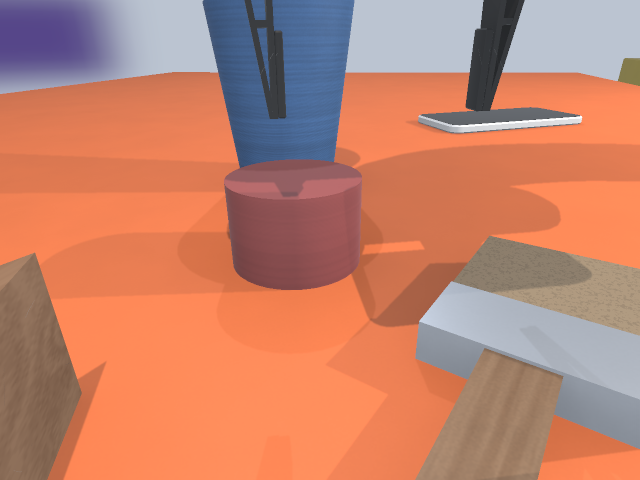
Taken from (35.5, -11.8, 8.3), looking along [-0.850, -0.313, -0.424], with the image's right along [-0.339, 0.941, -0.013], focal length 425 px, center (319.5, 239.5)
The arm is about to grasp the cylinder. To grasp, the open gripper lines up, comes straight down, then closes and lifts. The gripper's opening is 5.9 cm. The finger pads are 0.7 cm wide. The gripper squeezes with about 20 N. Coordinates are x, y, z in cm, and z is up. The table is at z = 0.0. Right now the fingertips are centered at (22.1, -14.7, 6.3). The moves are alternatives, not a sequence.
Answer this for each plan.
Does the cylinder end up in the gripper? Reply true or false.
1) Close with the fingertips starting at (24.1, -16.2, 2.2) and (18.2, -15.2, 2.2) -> false
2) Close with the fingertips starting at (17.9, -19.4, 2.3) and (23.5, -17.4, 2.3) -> true
